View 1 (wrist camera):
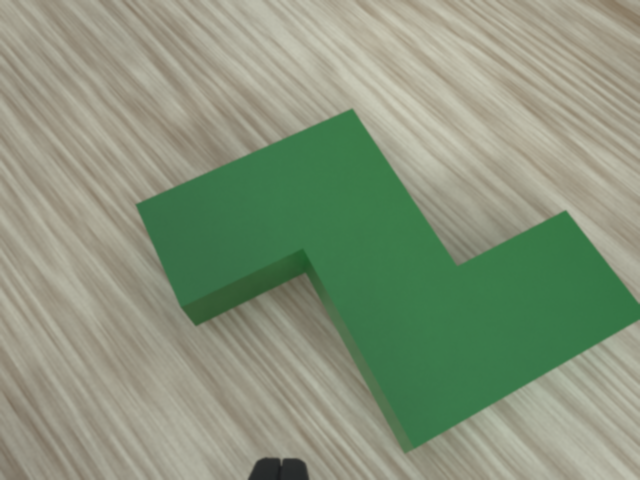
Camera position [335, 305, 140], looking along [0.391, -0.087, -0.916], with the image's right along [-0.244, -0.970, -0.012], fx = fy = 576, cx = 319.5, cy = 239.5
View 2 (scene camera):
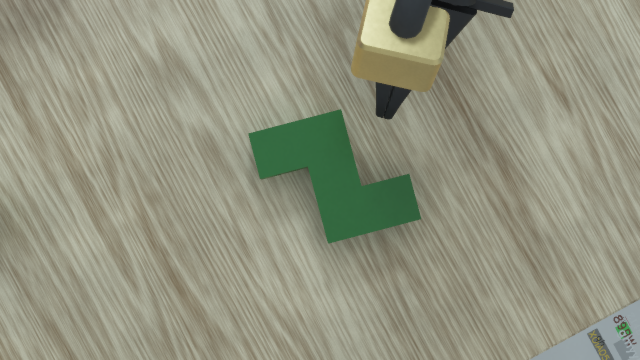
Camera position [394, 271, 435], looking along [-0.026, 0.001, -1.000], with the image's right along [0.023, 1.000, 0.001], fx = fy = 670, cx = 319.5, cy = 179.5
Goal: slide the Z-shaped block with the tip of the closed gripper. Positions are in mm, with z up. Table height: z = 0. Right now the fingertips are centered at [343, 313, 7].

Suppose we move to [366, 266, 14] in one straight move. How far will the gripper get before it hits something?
About 22 mm

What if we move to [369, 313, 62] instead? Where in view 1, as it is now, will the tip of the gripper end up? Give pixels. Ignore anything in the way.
[215, 263]

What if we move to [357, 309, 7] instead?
[289, 395]
